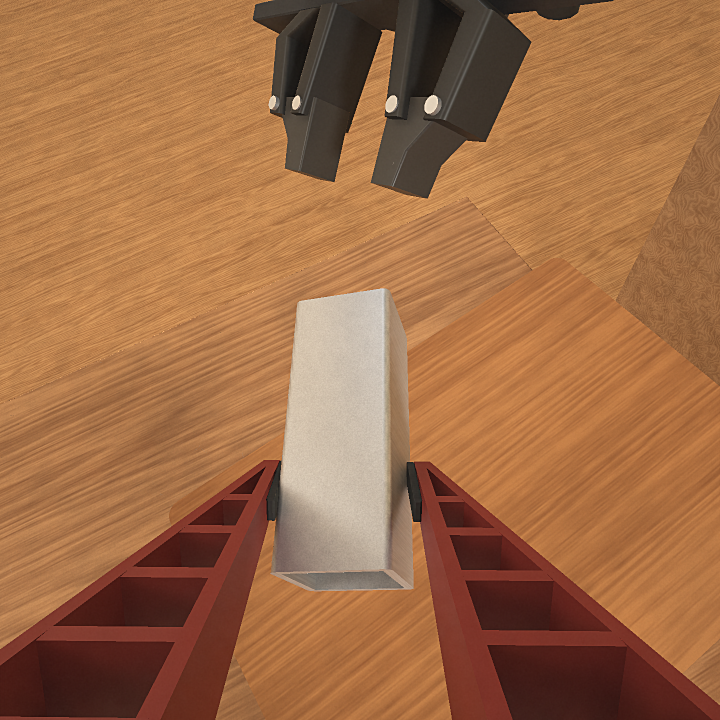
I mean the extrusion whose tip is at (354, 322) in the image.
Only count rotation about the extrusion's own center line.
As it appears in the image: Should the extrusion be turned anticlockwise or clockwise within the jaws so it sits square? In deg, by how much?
15° clockwise
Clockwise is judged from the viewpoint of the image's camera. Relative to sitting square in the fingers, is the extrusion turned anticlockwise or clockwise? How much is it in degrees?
15° anticlockwise
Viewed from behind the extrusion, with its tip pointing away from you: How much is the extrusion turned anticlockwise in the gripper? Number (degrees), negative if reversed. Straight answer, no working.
15
